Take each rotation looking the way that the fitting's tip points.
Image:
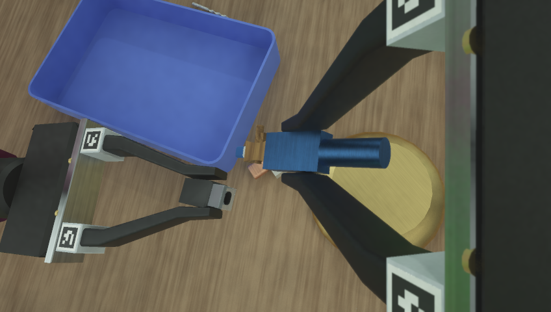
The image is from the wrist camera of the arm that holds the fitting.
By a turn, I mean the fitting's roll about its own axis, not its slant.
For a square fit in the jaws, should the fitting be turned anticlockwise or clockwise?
anticlockwise
